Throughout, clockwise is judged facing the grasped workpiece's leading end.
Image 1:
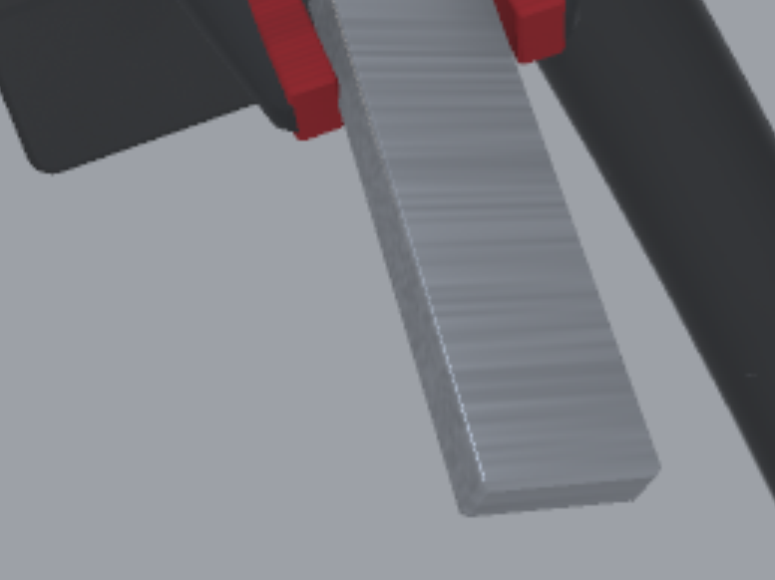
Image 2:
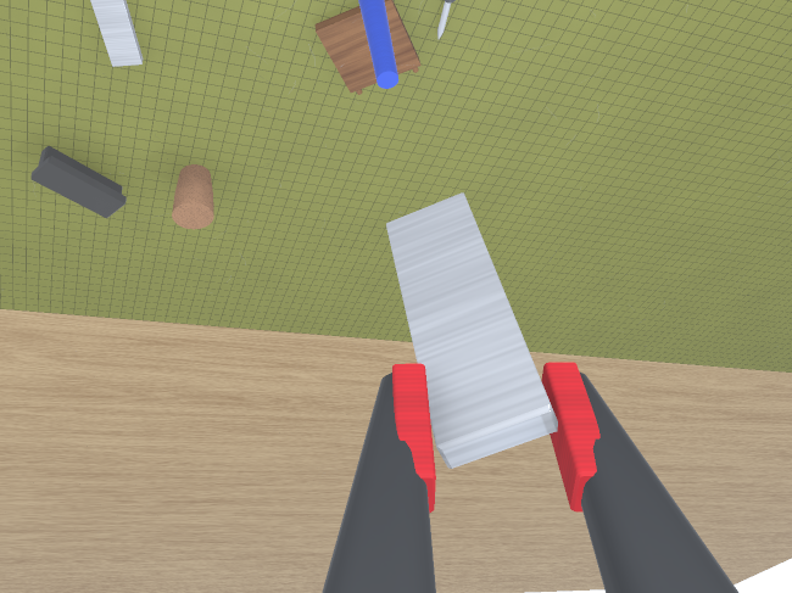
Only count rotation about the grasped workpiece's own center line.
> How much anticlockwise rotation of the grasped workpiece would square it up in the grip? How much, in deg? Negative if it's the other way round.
22

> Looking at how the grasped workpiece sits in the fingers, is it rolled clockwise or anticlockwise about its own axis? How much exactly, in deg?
clockwise, 22 degrees
